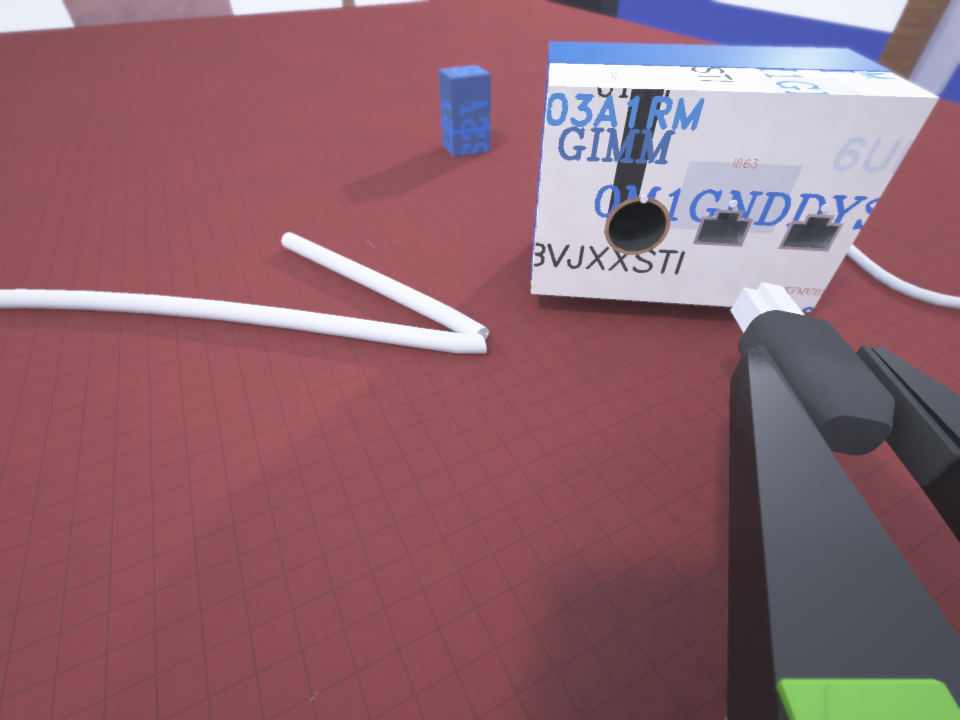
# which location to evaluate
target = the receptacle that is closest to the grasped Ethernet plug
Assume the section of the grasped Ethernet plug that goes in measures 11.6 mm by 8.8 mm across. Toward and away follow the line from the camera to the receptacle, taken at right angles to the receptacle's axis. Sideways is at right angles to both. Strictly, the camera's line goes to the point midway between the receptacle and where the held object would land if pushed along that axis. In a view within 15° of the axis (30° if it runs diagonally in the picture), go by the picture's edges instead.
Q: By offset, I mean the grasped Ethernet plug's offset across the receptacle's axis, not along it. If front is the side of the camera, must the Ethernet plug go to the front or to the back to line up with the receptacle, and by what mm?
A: To the front, 5.0 mm.
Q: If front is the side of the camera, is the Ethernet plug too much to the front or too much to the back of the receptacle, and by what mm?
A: Too much to the back, 5.0 mm.
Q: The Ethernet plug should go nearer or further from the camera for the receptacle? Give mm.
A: Nearer, 5.0 mm.
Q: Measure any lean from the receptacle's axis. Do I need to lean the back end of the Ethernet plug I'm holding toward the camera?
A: No.
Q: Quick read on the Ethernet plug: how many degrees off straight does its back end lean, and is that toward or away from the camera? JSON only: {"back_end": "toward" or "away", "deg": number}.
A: {"back_end": "toward", "deg": 4}
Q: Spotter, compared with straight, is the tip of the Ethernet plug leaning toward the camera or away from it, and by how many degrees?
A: Away from the camera, 4°
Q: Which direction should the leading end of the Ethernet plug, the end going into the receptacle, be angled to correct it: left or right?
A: right
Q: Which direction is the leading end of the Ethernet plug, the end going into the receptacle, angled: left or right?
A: left
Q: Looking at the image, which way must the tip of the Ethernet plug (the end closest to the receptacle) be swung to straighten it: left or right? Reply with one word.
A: right
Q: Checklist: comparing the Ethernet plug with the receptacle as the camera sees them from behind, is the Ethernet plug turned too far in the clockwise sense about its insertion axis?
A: Yes
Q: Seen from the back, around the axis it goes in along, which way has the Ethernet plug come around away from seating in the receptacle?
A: Clockwise
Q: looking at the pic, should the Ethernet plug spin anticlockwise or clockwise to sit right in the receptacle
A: anticlockwise
